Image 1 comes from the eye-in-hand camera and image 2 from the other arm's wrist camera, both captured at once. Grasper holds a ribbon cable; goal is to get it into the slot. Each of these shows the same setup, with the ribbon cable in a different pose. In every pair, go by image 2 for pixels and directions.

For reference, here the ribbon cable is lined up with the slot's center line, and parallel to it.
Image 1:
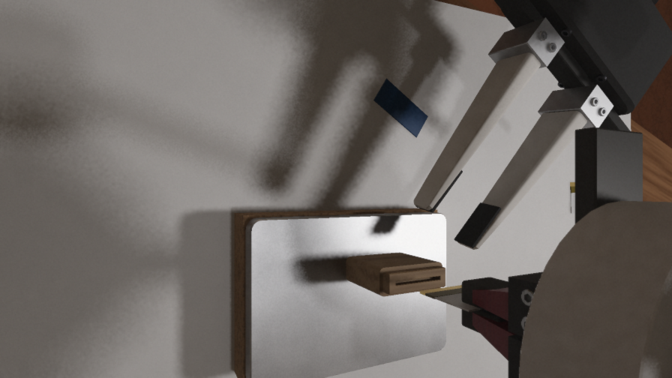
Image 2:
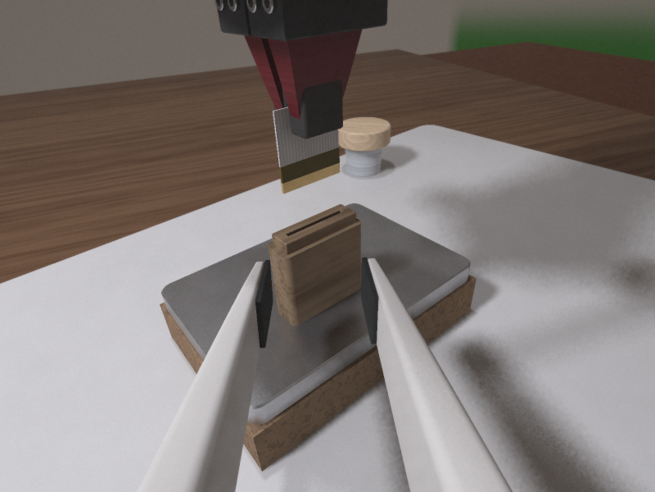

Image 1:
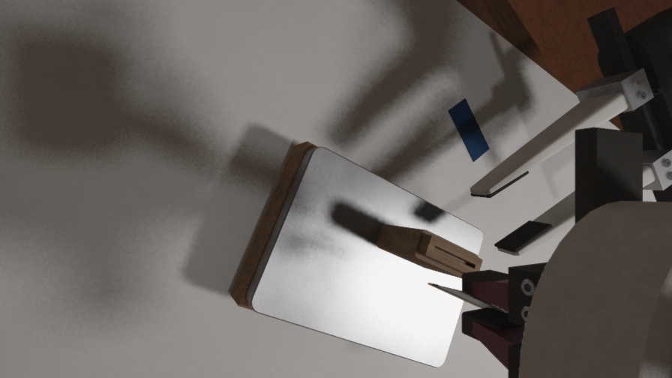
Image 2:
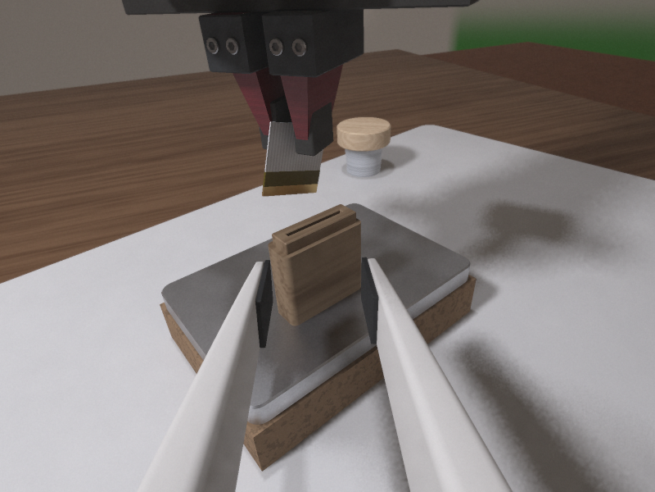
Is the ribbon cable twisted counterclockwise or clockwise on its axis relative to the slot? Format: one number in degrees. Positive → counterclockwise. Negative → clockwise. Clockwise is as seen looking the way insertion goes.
-3
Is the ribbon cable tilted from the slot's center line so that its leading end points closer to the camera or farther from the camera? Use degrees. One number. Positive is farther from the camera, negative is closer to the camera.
-7
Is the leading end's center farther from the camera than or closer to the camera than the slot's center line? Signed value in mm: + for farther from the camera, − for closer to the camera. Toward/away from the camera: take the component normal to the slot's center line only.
14.4
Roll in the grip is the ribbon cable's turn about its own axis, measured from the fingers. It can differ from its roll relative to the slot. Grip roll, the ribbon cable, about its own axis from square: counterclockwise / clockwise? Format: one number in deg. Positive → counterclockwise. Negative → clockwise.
-25
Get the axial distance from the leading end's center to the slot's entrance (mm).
6.0 mm

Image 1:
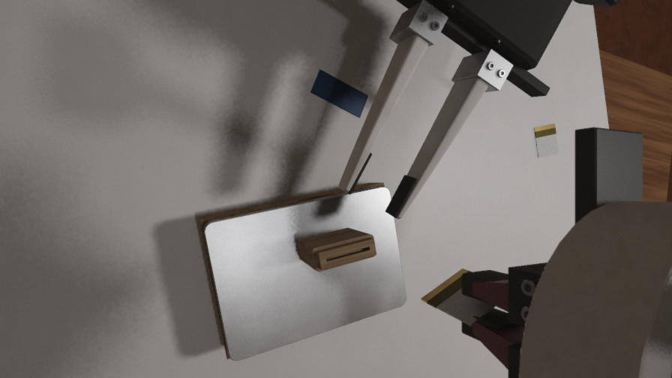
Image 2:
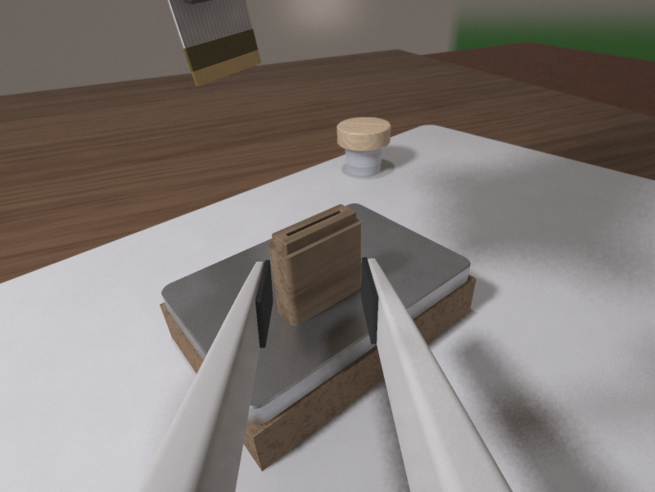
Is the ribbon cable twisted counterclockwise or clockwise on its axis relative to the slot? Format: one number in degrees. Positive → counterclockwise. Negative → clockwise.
15
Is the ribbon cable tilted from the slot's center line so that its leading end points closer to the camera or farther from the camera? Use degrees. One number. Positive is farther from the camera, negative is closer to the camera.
-1
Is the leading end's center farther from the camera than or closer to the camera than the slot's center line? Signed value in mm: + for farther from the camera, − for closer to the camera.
-3.2
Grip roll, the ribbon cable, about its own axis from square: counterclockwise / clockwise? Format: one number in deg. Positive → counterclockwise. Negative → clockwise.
26
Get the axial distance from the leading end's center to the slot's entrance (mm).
57.4 mm

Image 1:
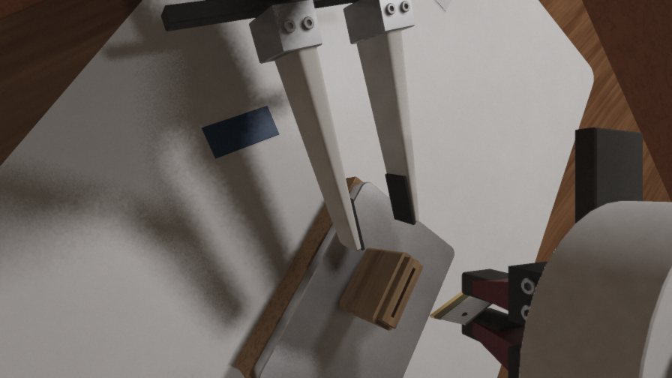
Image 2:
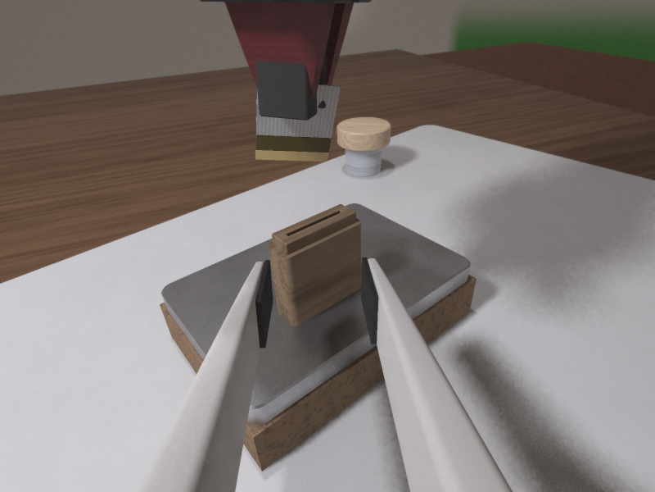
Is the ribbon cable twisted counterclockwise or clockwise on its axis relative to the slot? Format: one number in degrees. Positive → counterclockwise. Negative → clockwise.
-29
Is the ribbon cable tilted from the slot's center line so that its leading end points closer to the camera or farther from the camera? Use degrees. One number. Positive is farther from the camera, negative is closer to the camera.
14
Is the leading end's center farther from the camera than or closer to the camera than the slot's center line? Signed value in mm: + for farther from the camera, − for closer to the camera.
2.6
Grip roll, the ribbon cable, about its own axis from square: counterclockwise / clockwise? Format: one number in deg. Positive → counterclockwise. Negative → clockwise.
29
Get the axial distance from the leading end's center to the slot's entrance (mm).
25.6 mm

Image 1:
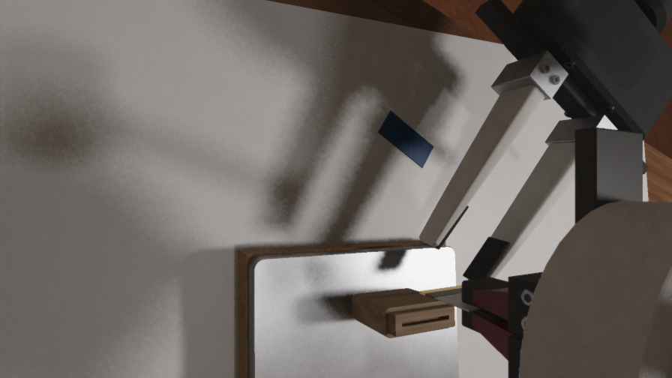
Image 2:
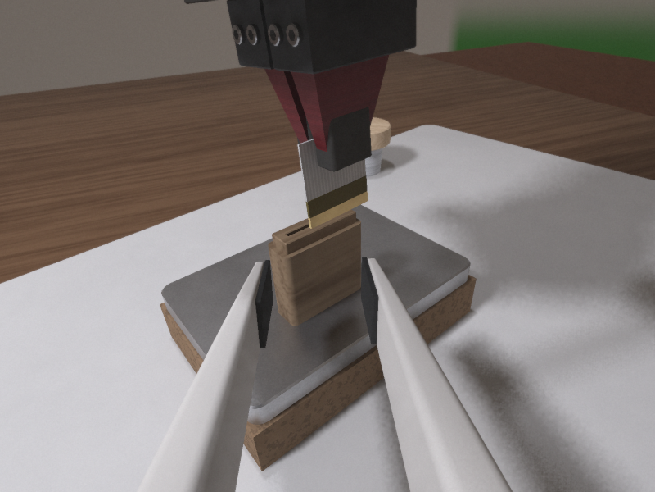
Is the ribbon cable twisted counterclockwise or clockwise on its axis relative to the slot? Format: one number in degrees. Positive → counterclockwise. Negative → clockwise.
1
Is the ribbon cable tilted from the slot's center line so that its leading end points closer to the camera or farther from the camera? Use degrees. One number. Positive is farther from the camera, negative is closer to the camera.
-1
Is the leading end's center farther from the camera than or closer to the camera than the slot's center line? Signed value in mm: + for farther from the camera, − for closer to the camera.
-14.2
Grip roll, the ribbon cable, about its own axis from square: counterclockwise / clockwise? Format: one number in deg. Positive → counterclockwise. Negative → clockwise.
0
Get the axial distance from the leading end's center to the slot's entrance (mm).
11.2 mm

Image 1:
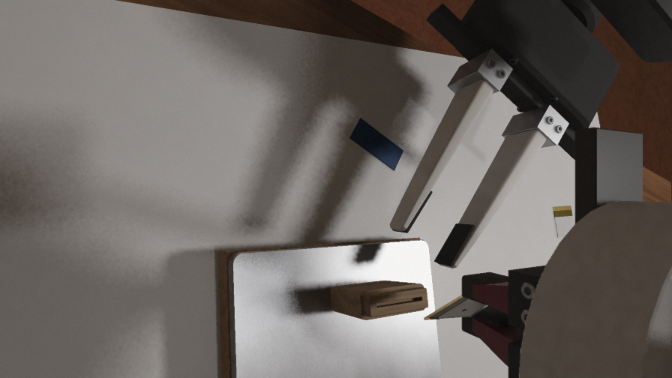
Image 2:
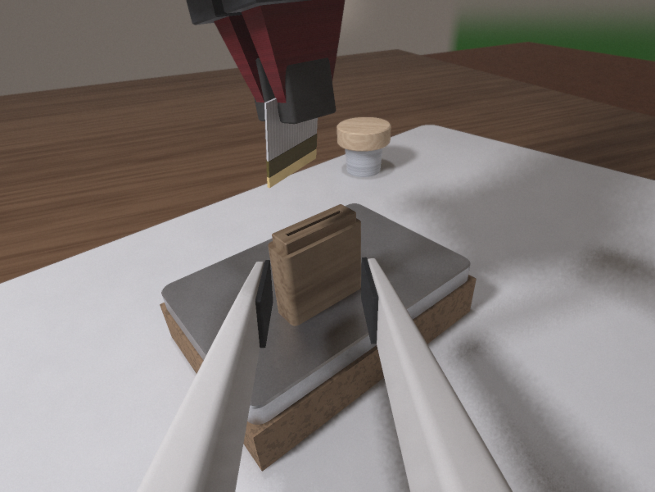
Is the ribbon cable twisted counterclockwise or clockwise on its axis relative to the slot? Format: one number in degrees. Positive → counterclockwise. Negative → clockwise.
16
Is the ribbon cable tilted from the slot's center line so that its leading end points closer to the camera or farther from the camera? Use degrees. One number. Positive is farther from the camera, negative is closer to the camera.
8
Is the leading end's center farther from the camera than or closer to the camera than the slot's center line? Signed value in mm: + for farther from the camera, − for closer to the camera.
-3.7
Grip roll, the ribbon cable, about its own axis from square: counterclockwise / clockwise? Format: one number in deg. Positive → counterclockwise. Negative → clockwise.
16
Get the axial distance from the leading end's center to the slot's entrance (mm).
23.6 mm
